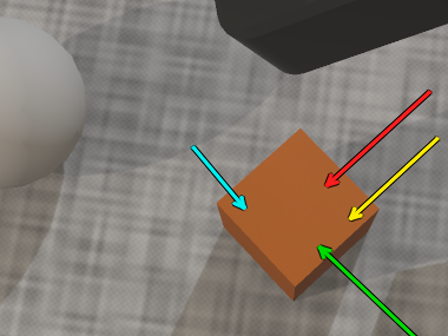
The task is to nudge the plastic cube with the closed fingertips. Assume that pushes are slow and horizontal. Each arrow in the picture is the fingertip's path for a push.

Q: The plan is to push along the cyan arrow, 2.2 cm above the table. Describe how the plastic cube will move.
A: It slides, and turns counterclockwise by about 30° (seen from above).
